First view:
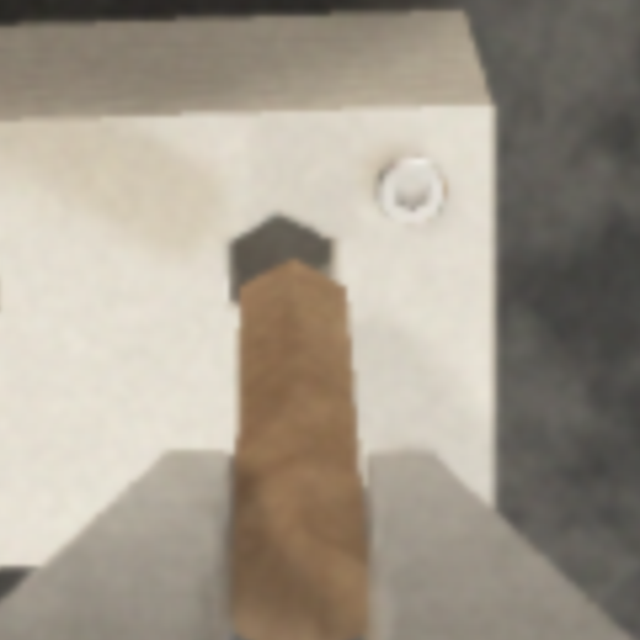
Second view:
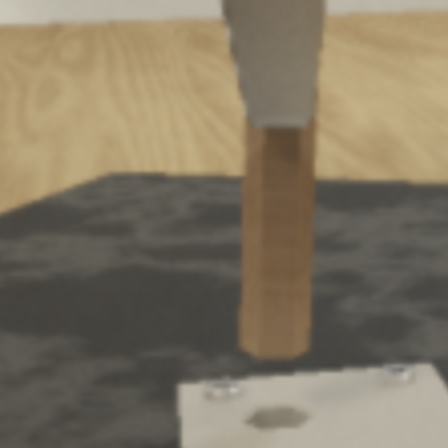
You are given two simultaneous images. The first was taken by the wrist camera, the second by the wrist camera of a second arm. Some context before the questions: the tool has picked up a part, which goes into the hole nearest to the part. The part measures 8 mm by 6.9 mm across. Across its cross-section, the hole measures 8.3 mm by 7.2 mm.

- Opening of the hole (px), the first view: (280, 273)
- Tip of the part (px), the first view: (293, 315)
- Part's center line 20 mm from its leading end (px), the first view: (296, 454)
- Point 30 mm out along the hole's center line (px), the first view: (275, 434)
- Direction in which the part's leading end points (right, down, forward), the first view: [-0.01, -0.45, 0.89]
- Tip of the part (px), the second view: (274, 348)
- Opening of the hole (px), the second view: (277, 416)
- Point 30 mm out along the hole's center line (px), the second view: (260, 164)
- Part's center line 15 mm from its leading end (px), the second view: (278, 222)
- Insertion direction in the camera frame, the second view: [0.02, 0.93, 0.37]
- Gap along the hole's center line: 8.2 mm
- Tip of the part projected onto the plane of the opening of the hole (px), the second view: (279, 413)
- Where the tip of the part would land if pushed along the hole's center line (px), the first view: (293, 276)

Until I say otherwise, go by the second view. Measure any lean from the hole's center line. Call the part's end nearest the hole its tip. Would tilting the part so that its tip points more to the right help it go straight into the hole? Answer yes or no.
yes

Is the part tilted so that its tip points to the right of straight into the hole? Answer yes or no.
no

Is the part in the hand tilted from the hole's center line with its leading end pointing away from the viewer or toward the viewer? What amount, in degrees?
Toward, 1°

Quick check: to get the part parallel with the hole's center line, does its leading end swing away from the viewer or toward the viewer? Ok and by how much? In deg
Away, 1°

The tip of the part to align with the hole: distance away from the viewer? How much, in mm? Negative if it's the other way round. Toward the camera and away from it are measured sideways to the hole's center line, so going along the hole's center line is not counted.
-0.9

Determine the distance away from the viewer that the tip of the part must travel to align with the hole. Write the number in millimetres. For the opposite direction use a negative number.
-0.9

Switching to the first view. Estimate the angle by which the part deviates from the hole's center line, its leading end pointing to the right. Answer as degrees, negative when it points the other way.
-1

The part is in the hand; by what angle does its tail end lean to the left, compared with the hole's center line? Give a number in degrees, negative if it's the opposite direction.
-1
